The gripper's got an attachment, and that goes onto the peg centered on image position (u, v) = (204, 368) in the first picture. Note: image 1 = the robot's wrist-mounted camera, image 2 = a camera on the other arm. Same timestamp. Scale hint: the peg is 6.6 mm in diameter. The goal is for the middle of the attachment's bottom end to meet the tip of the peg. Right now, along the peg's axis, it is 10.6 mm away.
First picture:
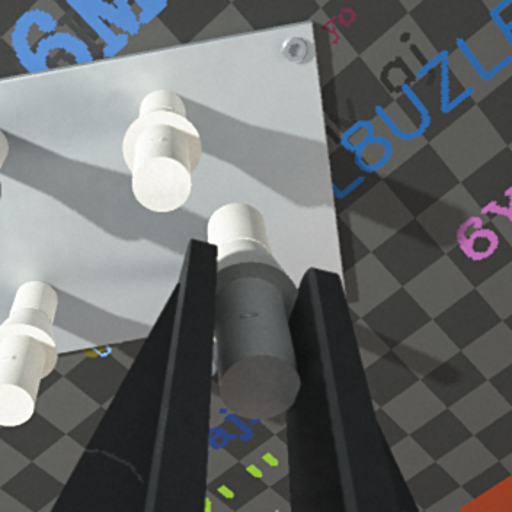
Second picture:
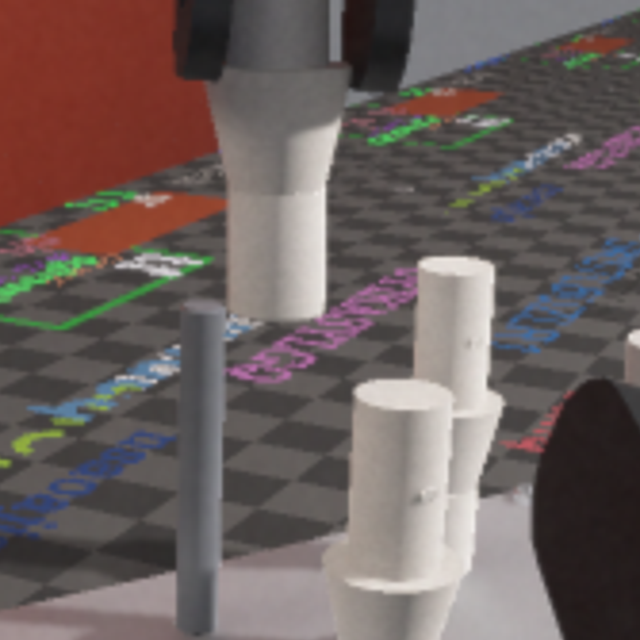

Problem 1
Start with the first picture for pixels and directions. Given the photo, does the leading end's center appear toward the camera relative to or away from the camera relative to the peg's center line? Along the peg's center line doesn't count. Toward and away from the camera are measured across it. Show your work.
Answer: The first picture: leading end at [236, 228], peg at [204, 368]
The second picture: leading end at [275, 311], peg at [203, 305]
Let g be the gap along the axis, d the offset away from the first picture's camera, and s the offset to the right in the first picture
s ≈ 10.4 mm
In the first picture it looks -27.9 mm out along the axis: 0.56 g + 0.83 d - 0.04 s = -27.9
In the second picture it looks -0.7 mm out along the axis: 0.96 g + 0.24 d - 0.12 s = -0.7
Solving: g = 10.6 mm, d = -40.3 mm
Answer: toward
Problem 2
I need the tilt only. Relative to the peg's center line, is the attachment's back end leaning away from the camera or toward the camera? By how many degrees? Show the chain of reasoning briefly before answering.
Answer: If it were straight, the attachment would be seen about 25° from end-on
It's seen about 28° from end-on
Its back end leans 28 - 25 = 3° away from the camera, so its leading end points toward the camera
Answer: away, 3 degrees
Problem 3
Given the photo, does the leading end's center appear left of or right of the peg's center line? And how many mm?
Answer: right, 10.4 mm
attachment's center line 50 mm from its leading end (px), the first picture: [258, 379]
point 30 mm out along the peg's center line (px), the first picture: [209, 449]
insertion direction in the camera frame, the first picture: [-0.08, -0.49, 0.87]
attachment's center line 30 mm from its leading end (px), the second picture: [277, 62]
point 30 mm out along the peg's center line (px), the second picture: [205, 100]
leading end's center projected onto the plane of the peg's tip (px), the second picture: [273, 395]
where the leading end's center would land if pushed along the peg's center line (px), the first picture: [233, 208]
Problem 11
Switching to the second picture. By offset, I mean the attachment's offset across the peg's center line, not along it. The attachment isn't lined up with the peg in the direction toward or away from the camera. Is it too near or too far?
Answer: Too near
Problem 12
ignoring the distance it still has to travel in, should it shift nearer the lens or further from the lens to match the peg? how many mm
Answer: further from the lens, 40.6 mm
